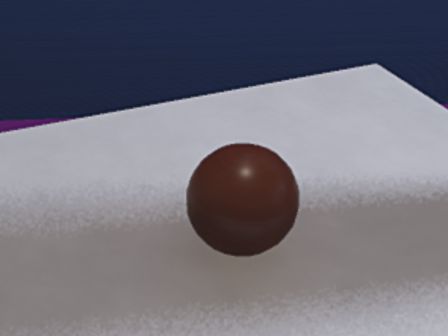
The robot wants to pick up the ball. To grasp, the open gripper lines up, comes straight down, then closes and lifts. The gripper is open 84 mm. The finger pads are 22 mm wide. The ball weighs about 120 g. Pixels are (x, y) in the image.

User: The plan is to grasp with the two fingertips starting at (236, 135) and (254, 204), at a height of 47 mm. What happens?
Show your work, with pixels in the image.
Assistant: Way in: a finger hits the ball at (256, 179).
Answer: A finger hits the ball on the way in.
